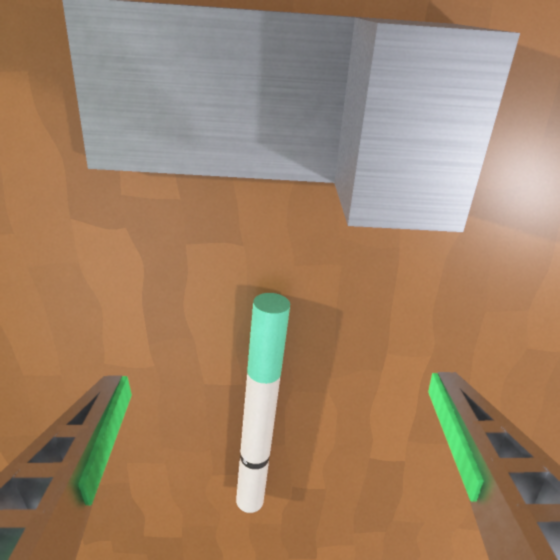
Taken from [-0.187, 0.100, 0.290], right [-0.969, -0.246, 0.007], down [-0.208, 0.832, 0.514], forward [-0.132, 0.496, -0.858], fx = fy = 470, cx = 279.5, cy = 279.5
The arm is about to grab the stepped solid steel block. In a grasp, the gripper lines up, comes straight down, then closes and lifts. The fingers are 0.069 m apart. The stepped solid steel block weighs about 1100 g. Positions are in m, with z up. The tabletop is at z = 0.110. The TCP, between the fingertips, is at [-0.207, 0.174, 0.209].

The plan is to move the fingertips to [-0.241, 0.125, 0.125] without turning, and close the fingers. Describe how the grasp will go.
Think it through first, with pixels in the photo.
Open fingertips: [308, 126] and [510, 125]
Their height above the table: 0.015 m
Way in: clear.
The fingers overlap it by 0.035 m from their tips.
Width at the pads: 0.035 m
Once gripped, the pads press on it head-on.
Weight: about 1100 g
Center of mass: [333, 110], 0.021 m horizontally from the middle of where it's gripped
The pads can hold that.
Answer: It's held firmly, and lifts cleanly.
